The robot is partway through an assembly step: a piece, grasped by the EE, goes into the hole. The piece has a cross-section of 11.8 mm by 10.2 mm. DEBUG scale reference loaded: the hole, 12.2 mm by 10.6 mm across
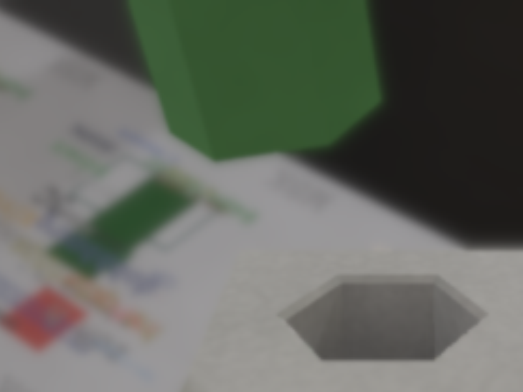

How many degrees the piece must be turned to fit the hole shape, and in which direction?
6° clockwise
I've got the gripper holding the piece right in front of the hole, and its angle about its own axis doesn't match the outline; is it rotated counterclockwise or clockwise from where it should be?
It's rotated 6° counterclockwise from where it should be.
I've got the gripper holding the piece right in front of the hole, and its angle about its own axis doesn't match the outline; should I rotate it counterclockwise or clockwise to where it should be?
Rotate it 6° clockwise.
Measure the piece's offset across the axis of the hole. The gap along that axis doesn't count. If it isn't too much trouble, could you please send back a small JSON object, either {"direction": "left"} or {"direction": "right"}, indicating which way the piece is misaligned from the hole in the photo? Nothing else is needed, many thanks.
{"direction": "left"}
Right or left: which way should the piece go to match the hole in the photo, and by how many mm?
Right, 5.2 mm
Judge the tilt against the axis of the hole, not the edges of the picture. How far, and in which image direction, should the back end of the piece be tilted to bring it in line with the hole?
7° to the right
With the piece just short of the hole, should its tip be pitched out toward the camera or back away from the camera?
Out toward the camera
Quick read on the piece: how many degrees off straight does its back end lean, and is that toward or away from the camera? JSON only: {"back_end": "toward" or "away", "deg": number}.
{"back_end": "toward", "deg": 3}
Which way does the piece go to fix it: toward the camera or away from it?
Toward the camera, 0.9 mm.
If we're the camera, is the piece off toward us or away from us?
away from us
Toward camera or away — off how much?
0.9 mm away from the camera.
